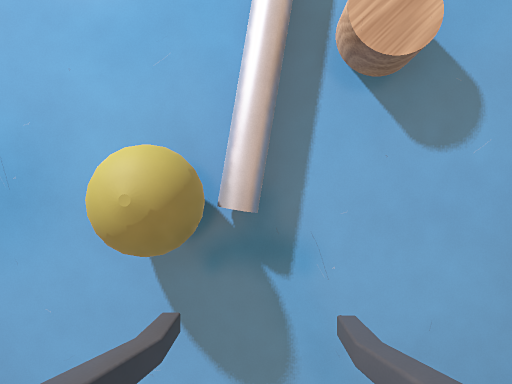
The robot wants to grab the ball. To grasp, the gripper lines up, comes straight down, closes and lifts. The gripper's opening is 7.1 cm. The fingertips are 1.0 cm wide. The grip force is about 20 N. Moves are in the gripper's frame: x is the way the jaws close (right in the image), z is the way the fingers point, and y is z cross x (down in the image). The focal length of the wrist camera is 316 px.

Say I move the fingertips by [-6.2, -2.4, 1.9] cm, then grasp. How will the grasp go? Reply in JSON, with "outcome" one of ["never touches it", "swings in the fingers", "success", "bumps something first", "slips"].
{"outcome": "slips"}

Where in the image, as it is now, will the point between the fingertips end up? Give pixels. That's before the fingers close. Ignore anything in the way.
[139, 260]

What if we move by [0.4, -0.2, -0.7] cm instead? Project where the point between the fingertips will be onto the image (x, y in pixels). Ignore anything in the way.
[268, 326]

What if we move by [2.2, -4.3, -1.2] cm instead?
[311, 232]

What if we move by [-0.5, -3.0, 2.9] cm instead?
[250, 248]

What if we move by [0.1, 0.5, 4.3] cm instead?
[259, 304]

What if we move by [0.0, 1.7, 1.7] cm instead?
[258, 345]

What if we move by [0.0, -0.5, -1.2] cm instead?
[258, 322]
